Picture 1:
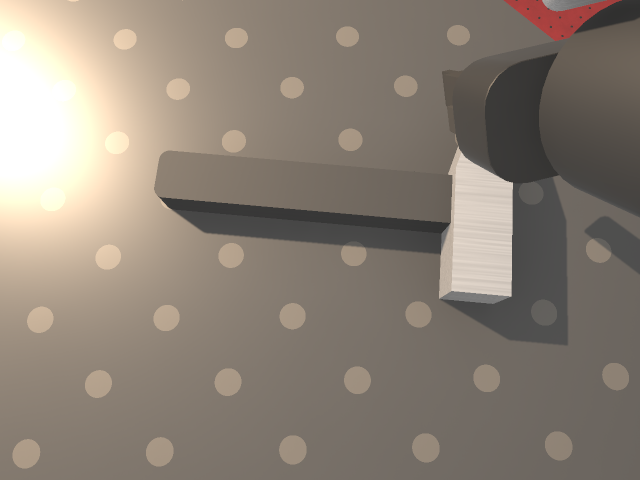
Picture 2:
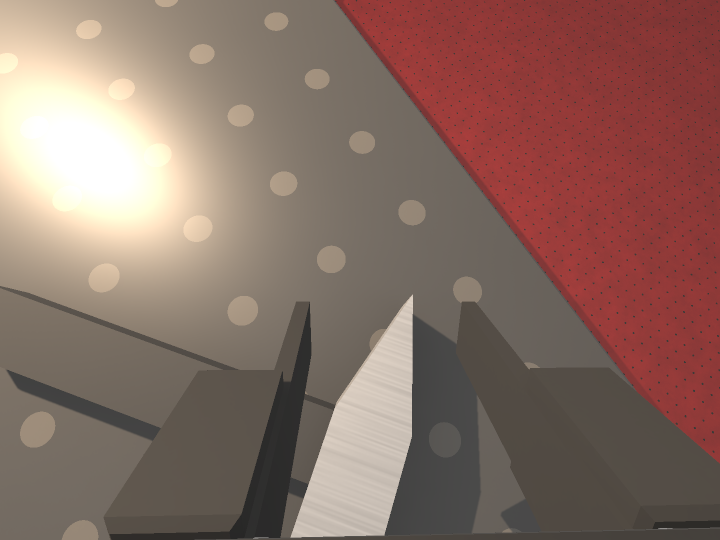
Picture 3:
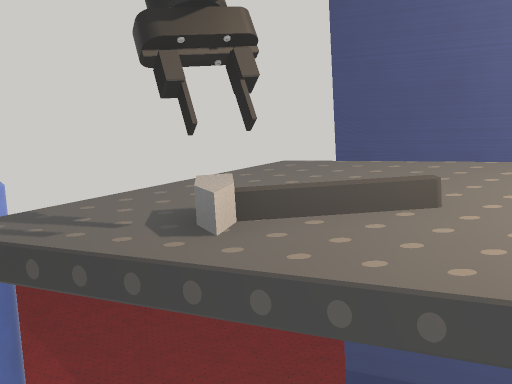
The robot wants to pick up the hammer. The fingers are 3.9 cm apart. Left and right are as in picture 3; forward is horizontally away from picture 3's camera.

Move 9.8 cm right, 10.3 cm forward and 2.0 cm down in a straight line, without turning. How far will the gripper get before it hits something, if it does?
All the way
